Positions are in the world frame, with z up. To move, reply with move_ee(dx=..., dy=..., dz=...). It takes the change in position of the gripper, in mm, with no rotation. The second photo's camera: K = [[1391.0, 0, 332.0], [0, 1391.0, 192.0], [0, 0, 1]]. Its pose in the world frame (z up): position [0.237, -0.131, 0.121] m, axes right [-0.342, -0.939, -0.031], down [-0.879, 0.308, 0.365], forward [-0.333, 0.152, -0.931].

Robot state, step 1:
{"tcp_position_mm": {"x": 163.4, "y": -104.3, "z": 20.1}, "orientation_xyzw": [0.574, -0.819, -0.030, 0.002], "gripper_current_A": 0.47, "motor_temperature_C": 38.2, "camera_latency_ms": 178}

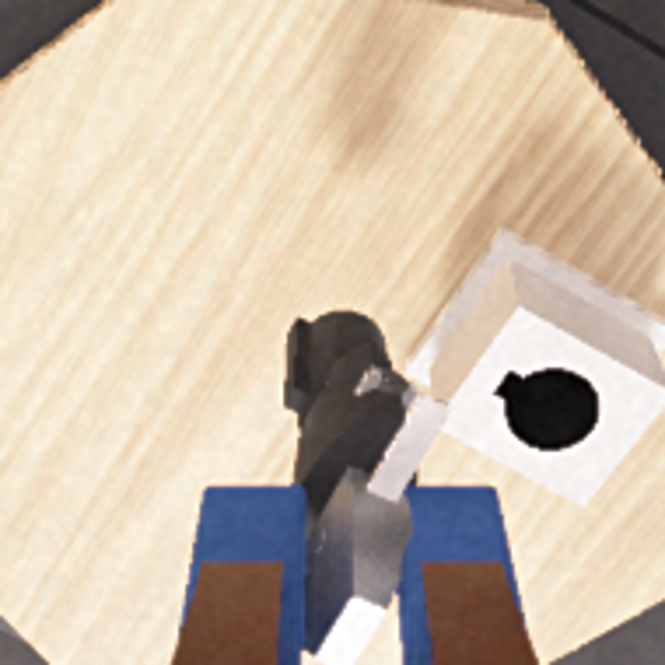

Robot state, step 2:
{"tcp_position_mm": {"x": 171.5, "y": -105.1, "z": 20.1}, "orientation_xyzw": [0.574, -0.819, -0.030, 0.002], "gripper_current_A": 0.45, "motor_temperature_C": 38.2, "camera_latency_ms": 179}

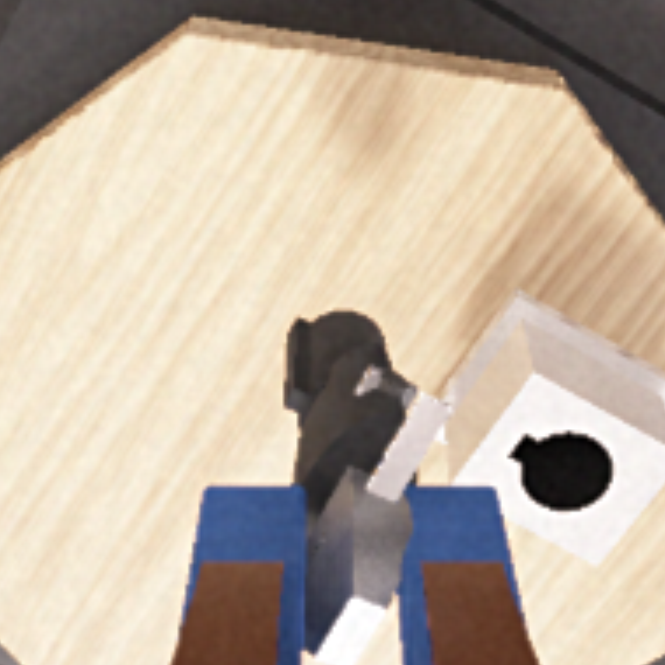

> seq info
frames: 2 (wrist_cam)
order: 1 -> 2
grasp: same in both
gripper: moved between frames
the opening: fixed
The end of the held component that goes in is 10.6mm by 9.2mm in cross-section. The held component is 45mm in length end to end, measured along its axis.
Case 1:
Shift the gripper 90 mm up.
move_ee(dx=0.0, dy=0.0, dz=90.0)
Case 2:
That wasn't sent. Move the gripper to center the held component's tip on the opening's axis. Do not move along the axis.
move_ee(dx=-22.9, dy=-17.9, dz=0.0)
